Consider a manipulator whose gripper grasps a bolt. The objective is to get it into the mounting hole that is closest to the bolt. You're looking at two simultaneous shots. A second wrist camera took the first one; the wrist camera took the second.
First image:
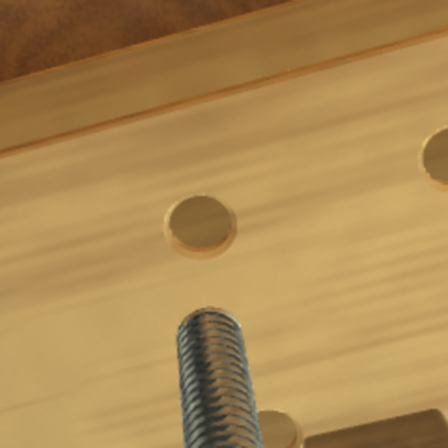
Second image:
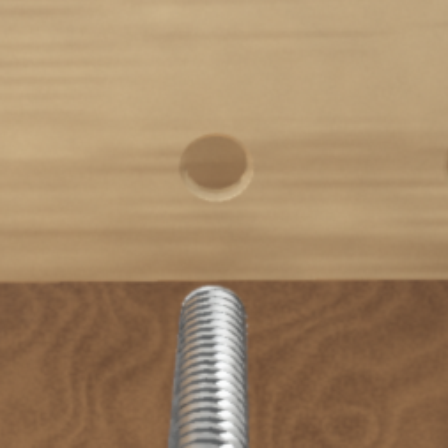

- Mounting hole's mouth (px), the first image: (200, 227)
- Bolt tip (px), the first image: (209, 335)
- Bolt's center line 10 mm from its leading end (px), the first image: (218, 407)
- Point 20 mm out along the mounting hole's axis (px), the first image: (203, 332)
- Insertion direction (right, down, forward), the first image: [-0.02, -0.28, 0.96]
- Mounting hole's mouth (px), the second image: (216, 167)
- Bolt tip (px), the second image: (213, 313)
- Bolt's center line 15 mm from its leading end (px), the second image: (209, 426)
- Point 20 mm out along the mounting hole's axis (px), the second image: (224, 261)
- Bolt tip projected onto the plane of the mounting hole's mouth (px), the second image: (206, 188)
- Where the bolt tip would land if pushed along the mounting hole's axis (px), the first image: (204, 204)
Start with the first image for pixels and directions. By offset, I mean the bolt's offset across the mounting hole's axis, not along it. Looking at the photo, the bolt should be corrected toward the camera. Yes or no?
No
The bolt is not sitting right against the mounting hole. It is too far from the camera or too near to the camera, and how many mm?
Too near to the camera, by 2.7 mm.
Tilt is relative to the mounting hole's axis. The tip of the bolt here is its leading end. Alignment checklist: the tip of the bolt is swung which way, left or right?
left
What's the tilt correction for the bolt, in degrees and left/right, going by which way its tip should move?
3° right
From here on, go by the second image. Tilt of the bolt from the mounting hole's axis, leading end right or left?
Right
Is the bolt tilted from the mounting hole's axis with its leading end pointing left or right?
Right
